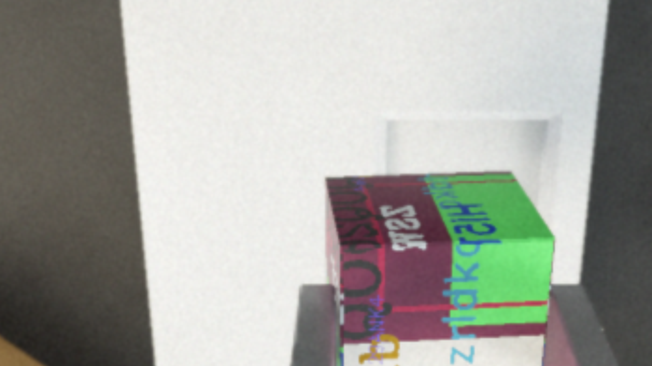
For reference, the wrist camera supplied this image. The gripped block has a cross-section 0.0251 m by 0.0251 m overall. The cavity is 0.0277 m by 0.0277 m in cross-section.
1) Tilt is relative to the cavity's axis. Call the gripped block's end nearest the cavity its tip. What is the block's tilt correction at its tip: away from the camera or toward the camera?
The tip needs 2° away from the camera.
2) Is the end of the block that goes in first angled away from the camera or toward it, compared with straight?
toward
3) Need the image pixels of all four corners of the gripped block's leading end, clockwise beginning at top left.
(324, 175), (510, 169), (498, 334), (326, 342)
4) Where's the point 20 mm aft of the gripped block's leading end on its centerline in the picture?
(439, 324)
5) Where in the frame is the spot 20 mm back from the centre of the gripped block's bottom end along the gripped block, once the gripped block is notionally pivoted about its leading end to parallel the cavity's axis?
(423, 323)
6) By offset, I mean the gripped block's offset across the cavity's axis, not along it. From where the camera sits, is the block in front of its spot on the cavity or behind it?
in front
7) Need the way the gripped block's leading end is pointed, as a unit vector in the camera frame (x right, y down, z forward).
[-0.10, -0.48, 0.87]
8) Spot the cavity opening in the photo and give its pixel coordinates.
(464, 200)
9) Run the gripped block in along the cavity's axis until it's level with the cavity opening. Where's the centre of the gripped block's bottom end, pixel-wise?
(403, 162)
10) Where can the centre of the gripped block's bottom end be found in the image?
(415, 258)
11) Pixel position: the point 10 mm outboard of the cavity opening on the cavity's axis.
(469, 221)
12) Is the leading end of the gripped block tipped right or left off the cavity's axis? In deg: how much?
Left, 5 deg
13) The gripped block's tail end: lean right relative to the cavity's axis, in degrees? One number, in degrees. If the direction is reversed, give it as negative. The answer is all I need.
5
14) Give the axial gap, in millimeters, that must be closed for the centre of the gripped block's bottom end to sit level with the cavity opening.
41.8 mm
